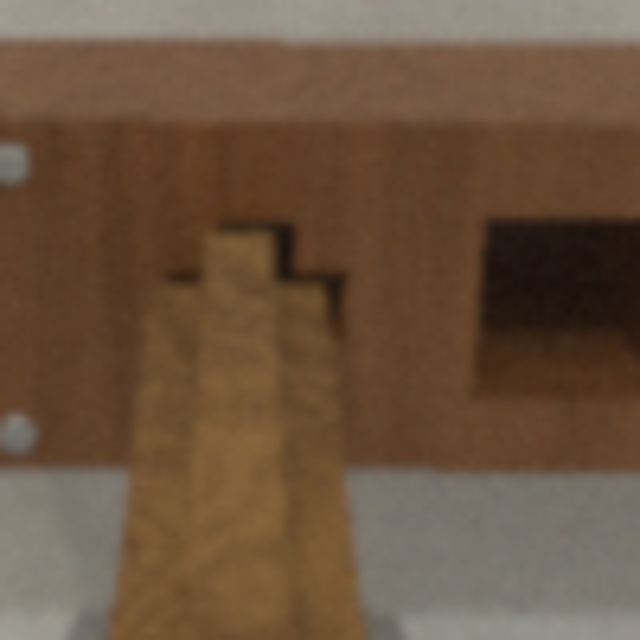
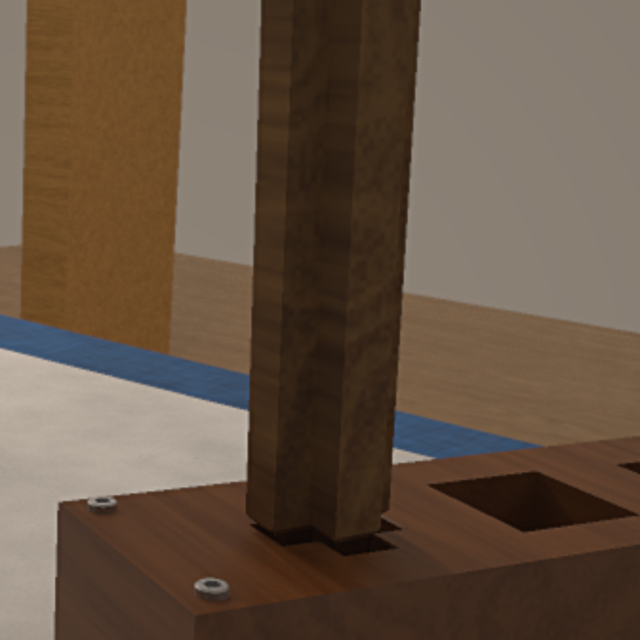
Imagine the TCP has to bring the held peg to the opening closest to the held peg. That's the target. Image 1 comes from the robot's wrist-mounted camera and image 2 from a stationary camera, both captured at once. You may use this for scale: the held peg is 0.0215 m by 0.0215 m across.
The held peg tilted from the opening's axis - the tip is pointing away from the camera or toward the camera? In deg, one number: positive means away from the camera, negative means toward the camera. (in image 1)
0
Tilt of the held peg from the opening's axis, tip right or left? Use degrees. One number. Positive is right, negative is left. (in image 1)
2
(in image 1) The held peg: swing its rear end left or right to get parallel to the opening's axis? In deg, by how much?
right, 2°
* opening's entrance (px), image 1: (254, 308)
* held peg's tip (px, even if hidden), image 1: (238, 311)
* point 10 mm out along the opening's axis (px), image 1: (258, 336)
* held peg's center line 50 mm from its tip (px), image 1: (237, 476)
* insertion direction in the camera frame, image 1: [-0.02, -0.37, 0.93]
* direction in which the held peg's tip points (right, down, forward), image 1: [0.02, -0.36, 0.93]
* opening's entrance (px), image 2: (328, 526)
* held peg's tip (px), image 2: (317, 519)
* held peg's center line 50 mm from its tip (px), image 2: (332, 201)
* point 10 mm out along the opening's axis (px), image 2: (333, 466)
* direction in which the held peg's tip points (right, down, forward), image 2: [0.00, 0.96, 0.28]
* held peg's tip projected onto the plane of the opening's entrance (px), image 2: (316, 528)
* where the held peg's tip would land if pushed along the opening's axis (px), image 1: (237, 307)
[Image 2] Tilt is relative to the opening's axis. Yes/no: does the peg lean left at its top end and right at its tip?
yes
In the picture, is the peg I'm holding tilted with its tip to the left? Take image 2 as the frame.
No
